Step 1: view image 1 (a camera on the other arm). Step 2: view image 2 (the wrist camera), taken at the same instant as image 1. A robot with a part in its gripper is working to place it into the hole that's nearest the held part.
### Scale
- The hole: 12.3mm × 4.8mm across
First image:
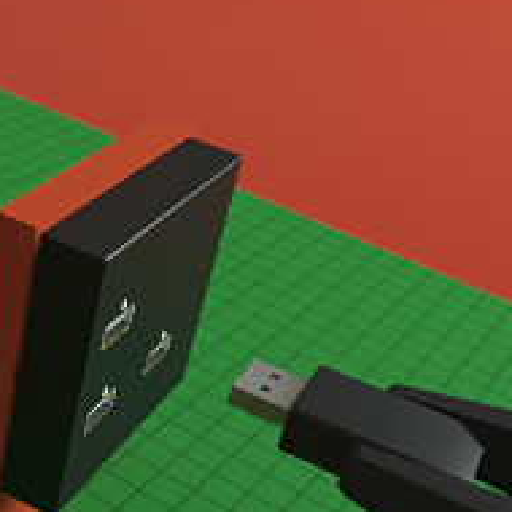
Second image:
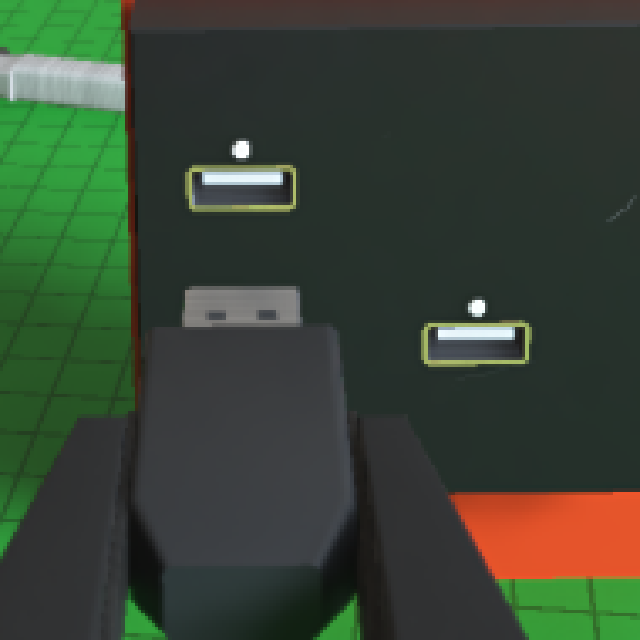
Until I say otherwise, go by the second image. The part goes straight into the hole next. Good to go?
Yes. It's lined up and straight, so slide it straight in.
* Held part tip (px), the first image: [240, 380]
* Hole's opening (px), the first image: [118, 326]
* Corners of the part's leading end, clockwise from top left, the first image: [254, 357], [248, 376], [226, 403], [231, 384]
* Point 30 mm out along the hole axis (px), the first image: [254, 385]
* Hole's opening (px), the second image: [242, 188]
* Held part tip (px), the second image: [242, 306]
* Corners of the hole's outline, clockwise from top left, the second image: [191, 170], [292, 169], [292, 205], [192, 206]
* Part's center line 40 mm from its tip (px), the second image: [242, 562]
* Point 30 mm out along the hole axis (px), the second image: [242, 319]
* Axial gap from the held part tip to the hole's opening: 27 mm
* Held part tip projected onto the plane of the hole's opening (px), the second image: [242, 189]
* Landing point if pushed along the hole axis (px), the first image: [118, 327]
